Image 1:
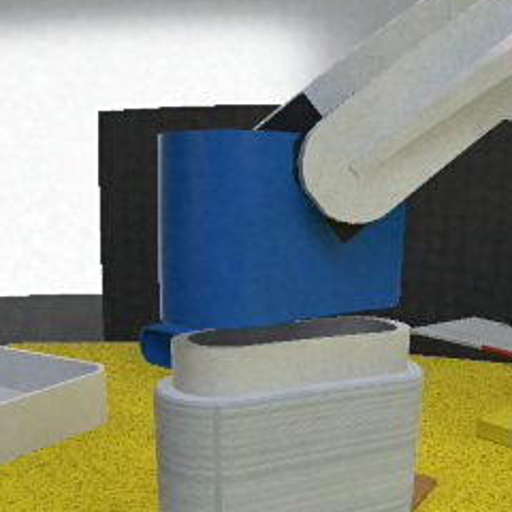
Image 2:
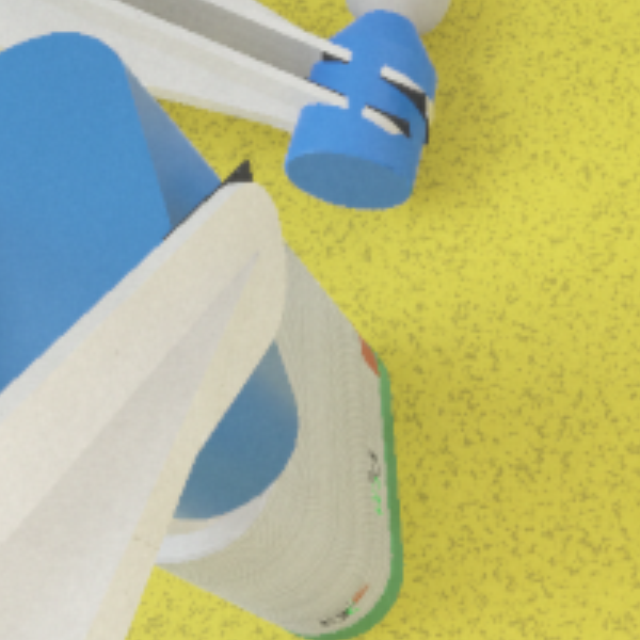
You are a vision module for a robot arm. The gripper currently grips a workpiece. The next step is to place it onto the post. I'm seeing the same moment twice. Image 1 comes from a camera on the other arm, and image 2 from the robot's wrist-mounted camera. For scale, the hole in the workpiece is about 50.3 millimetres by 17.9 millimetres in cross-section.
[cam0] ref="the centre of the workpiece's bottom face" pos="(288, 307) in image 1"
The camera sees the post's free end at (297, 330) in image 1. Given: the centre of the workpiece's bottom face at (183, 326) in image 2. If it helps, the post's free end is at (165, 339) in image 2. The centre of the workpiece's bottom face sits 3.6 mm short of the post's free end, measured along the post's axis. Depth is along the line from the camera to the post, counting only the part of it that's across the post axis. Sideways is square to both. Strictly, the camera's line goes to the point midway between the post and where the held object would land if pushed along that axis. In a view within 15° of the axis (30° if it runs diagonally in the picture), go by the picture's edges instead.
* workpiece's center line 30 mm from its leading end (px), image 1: (293, 150)
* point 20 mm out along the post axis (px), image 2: (95, 279)
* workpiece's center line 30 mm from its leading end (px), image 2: (74, 228)
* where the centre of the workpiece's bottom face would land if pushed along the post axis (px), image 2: (194, 336)
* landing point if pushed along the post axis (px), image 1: (288, 326)
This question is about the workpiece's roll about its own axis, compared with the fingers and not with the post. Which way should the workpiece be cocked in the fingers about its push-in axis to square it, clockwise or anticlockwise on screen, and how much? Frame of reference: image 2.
clockwise, 24°
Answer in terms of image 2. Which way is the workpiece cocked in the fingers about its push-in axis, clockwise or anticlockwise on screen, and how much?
anticlockwise, 24°
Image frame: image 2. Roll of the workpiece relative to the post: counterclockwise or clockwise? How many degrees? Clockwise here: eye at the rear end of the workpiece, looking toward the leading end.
counterclockwise, 15°
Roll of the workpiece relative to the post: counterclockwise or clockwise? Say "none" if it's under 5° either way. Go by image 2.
counterclockwise
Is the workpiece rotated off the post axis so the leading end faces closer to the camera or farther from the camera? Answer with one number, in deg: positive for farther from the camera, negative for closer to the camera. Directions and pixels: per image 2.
0
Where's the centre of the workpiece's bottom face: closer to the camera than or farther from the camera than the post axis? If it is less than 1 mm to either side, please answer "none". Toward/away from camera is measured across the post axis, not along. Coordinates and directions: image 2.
closer
